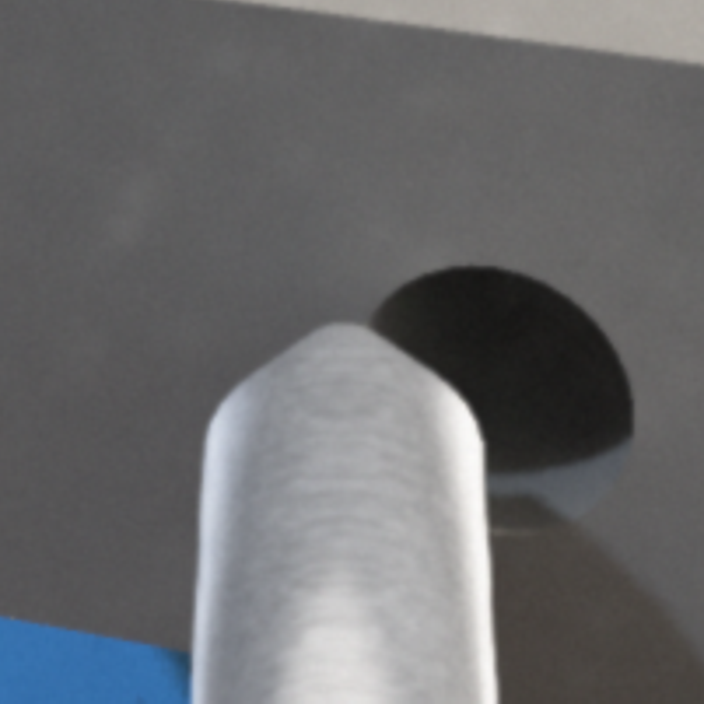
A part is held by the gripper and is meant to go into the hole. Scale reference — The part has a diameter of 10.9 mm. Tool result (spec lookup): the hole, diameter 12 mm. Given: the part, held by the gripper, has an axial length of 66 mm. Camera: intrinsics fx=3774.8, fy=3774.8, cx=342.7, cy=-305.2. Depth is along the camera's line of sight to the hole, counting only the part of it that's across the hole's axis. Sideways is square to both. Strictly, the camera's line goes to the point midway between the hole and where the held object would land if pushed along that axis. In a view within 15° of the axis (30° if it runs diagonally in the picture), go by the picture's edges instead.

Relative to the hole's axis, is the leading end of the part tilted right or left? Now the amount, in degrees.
20° left

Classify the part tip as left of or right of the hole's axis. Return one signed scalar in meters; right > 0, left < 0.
-0.0058

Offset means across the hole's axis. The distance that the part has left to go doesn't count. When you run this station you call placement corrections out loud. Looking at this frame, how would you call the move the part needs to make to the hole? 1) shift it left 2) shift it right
2
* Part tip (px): (343,364)
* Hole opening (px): (491,401)
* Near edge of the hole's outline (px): (562,293)
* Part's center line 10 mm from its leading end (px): (343,518)
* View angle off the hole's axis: 30°
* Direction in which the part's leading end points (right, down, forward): [0.00, -0.43, 0.90]
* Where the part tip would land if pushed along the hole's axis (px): (357,343)
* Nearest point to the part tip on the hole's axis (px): (478,422)
